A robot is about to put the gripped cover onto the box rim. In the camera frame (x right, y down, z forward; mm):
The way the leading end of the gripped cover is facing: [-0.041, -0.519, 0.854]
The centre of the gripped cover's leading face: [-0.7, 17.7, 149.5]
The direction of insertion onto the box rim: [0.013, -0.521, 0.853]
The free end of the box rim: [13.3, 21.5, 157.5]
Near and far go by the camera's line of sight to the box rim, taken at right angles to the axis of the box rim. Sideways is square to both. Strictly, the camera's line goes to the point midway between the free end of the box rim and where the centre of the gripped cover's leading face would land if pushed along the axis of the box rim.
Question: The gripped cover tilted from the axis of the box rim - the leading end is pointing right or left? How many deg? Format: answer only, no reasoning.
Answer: Left, 3.1°

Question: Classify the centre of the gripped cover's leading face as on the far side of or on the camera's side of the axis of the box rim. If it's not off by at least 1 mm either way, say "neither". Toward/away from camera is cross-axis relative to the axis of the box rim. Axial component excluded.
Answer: Camera's side

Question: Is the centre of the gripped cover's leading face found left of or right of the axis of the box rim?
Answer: Left
